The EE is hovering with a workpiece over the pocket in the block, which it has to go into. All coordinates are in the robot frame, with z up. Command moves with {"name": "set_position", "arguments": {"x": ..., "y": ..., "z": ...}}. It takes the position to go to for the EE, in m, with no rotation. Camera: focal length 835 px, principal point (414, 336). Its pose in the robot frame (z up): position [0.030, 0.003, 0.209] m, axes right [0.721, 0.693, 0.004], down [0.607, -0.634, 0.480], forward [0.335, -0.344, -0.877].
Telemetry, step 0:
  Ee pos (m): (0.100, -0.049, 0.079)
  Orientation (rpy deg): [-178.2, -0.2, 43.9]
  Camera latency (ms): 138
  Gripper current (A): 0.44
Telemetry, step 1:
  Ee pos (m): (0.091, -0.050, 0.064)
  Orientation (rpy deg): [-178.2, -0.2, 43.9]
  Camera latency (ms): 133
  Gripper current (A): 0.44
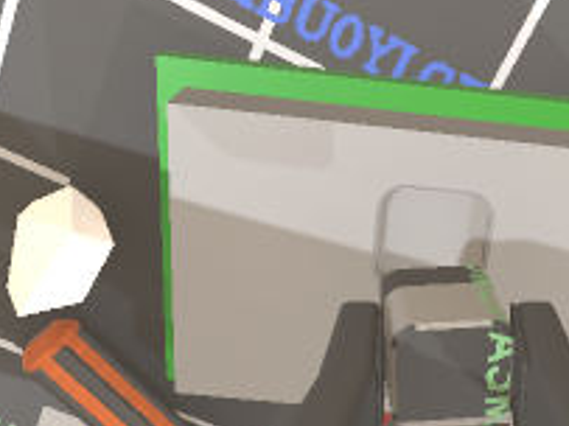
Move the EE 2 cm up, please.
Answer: {"name": "set_position", "arguments": {"x": 0.091, "y": -0.050, "z": 0.084}}
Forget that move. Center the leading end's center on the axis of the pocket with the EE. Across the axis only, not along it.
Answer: {"name": "set_position", "arguments": {"x": 0.087, "y": -0.046, "z": 0.064}}
